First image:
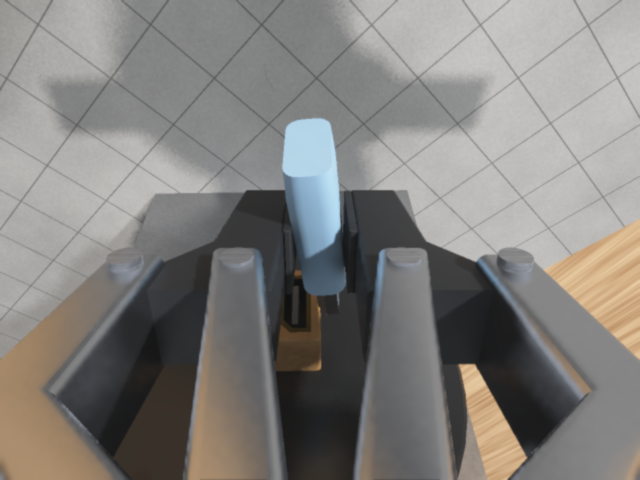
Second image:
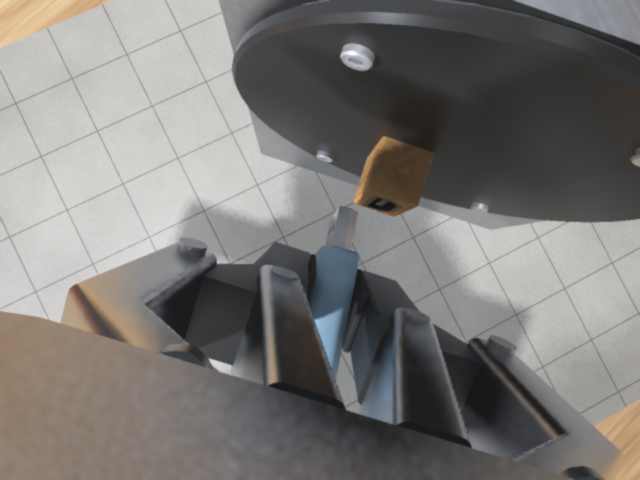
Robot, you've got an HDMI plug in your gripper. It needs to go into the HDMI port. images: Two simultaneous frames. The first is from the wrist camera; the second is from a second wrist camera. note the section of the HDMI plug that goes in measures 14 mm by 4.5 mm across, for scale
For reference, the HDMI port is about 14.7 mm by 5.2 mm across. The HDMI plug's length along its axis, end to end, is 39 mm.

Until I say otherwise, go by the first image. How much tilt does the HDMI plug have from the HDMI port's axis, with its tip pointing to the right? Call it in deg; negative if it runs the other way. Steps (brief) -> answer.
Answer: Tip at [328, 288]
30 mm back along its center line: [313, 189]
If it were straight, that would be at [330, 179]
The difference has a component of 17.0 px to the left
At about 5.55 px/mm, that's 17.0 / 5.55 = 3.1 mm
Its rear end leans asin(3.1 / 30) = 6° that way, so its tip points to the right
=> +6

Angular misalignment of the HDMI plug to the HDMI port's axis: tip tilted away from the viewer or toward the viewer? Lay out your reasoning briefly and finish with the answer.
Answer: Tip at [328, 288]
30 mm back along its center line: [313, 189]
If it were straight, that would be at [330, 179]
The difference has a component of 7.9 px toward the viewer
At about 3.27 px/mm, that's 7.9 / 3.27 = 2.4 mm
Its rear end leans asin(2.4 / 30) = 5° that way, so its tip points away from the viewer
=> away

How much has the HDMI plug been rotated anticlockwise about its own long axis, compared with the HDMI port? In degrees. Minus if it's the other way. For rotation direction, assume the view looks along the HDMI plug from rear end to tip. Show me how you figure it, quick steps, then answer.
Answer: Across its tip, its midline runs from [318, 289] to [338, 288]
Matched to the HDMI port, that would run from [318, 289] to [338, 287]
So it's rolled about 1° clockwise
=> -1
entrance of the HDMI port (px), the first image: [295, 302]
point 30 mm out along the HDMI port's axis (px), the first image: [289, 200]
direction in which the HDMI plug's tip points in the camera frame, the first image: [0.10, 0.68, 0.72]
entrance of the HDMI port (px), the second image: [382, 205]
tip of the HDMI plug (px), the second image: [344, 213]
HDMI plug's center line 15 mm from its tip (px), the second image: [331, 278]
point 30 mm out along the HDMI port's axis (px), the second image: [343, 331]
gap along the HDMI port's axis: 4.6 mm
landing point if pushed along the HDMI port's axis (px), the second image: [350, 194]
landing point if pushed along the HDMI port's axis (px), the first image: [328, 301]

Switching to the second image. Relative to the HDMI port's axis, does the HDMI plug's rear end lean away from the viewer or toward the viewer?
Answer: toward

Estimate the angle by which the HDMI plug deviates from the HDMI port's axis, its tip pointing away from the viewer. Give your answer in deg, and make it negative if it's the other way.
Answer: +4

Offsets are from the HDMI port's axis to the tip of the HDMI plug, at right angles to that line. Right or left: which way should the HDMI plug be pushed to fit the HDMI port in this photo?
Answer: It should be pushed to the right.

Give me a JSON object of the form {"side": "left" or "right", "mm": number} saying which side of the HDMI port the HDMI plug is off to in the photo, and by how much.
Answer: {"side": "left", "mm": 7.6}
